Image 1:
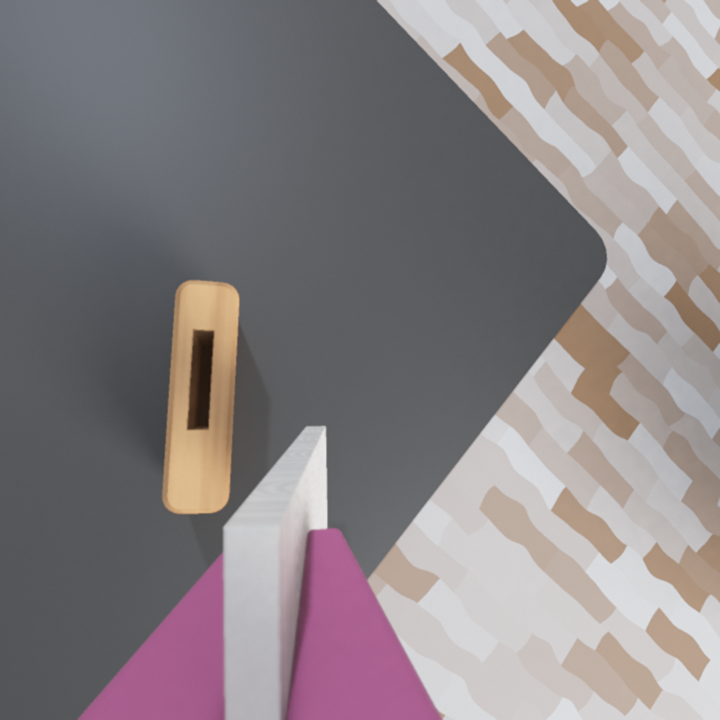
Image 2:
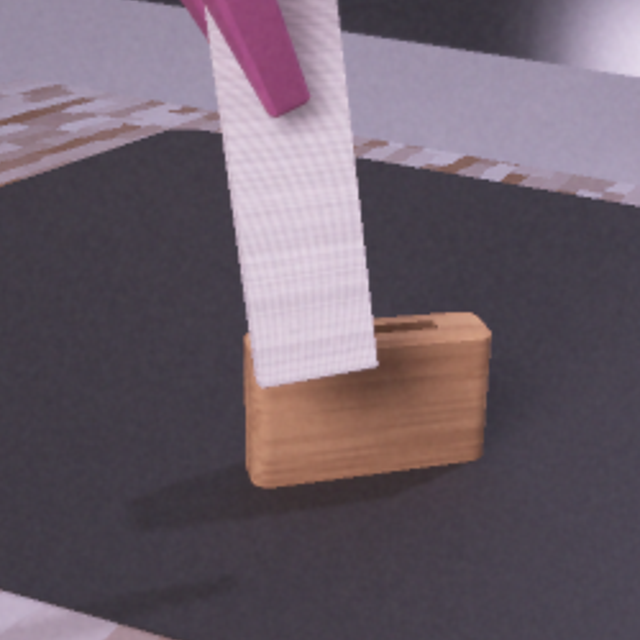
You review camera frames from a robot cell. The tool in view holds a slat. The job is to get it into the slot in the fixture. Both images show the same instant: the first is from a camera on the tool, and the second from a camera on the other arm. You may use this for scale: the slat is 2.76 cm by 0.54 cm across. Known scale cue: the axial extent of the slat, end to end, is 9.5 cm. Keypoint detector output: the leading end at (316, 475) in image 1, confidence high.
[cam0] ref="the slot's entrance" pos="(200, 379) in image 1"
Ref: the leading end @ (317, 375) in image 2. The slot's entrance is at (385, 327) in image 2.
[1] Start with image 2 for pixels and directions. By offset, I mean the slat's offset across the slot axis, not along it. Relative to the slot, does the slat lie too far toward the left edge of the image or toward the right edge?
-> It lies too far toward the left edge.

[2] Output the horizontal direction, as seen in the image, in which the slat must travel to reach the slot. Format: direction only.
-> right

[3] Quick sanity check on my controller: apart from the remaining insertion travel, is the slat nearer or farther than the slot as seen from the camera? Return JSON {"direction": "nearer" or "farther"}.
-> {"direction": "nearer"}

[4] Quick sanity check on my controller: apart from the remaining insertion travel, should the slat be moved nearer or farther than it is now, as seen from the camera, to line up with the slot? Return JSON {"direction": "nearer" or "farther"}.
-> {"direction": "farther"}

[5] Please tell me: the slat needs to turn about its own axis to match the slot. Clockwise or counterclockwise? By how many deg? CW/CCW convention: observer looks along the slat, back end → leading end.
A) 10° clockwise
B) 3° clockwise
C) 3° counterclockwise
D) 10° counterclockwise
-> B

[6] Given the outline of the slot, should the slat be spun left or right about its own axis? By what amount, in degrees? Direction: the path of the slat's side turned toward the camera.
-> 3° left

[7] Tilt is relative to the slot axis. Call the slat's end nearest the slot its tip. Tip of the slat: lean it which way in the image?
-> Left

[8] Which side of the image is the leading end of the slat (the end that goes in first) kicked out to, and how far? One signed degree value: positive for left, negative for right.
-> -8°

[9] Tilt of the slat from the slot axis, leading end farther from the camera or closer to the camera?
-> closer

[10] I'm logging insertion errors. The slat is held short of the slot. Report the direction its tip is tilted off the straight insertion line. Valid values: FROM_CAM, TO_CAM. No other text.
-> TO_CAM

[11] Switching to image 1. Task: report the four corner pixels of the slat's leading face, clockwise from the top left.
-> (306, 426), (325, 426), (327, 525), (308, 525)

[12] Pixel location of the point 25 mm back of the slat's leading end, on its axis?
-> (309, 497)

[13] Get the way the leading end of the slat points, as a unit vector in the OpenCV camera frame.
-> [-0.02, 0.04, 1.00]

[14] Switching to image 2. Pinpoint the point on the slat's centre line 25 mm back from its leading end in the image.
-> (304, 270)

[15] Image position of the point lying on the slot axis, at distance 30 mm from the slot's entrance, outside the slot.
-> (389, 221)

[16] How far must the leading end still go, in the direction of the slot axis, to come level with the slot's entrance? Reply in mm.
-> 4.1 mm

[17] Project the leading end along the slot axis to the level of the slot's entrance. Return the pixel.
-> (317, 391)

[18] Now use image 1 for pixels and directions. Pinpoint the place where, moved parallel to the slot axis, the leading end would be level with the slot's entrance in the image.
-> (314, 473)

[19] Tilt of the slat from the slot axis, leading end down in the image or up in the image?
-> up

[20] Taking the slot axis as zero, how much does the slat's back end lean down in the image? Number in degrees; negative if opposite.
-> 4
